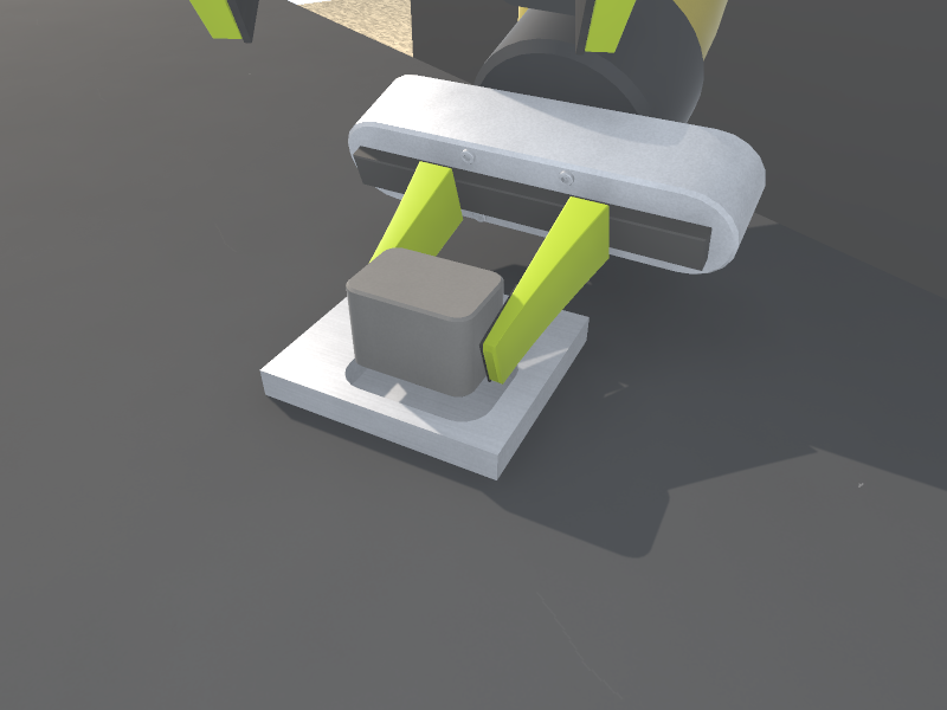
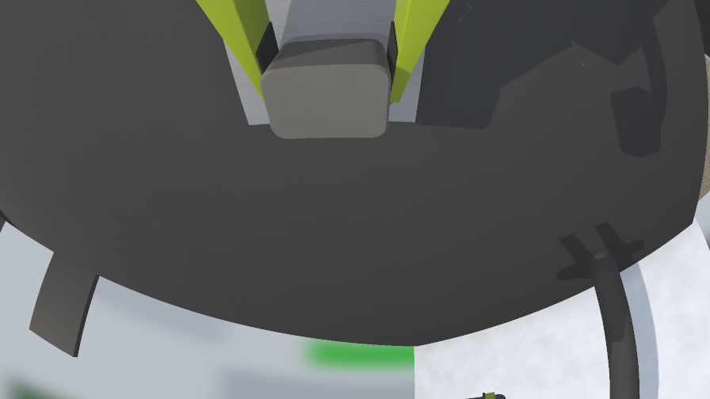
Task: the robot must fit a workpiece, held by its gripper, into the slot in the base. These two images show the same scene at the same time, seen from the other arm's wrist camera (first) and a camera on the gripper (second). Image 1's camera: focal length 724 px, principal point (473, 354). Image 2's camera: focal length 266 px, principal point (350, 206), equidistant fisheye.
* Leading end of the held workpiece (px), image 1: (428, 357)
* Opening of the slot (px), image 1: (432, 369)
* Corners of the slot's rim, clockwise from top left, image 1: (332, 379), (395, 319), (527, 359), (476, 429)
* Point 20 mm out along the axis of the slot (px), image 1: (429, 312)
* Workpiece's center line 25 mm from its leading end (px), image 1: (425, 284)
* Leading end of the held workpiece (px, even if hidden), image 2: (333, 70)
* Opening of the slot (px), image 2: (340, 74)
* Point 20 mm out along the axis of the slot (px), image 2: (336, 98)
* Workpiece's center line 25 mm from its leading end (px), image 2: (326, 103)
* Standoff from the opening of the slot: 2 mm
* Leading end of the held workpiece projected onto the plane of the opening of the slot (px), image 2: (333, 68)
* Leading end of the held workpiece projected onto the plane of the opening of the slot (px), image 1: (428, 362)
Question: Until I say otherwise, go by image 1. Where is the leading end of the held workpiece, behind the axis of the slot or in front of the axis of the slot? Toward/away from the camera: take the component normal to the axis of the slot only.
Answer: Behind
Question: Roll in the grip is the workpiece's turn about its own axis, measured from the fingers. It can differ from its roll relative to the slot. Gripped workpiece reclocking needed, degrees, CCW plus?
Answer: -3°
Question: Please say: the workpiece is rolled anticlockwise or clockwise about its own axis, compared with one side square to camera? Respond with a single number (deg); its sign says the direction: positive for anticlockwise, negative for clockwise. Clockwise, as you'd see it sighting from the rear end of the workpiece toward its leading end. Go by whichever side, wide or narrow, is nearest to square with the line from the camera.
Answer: -31
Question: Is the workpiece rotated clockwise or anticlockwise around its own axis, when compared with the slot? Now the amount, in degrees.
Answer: 0 degrees
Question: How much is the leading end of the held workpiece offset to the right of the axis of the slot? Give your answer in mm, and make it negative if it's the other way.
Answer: -1
